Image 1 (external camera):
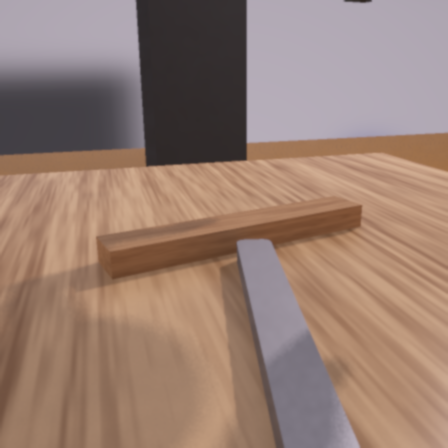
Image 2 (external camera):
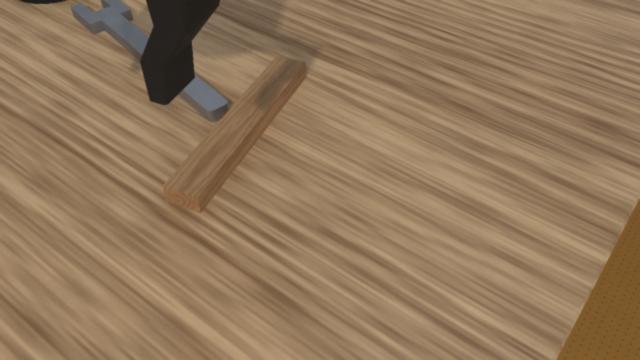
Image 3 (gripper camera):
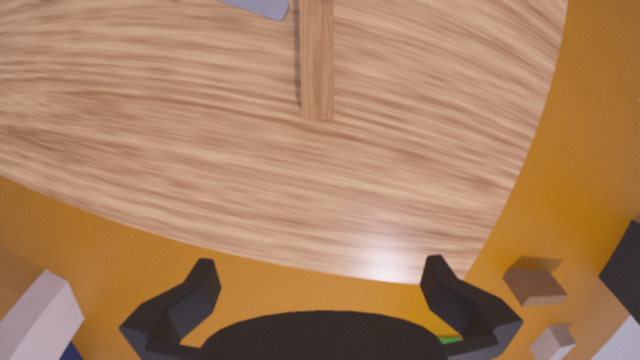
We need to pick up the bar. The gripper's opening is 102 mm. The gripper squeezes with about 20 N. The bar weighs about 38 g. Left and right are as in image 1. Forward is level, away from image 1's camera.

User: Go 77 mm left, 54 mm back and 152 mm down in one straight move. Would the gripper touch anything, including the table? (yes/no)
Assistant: yes
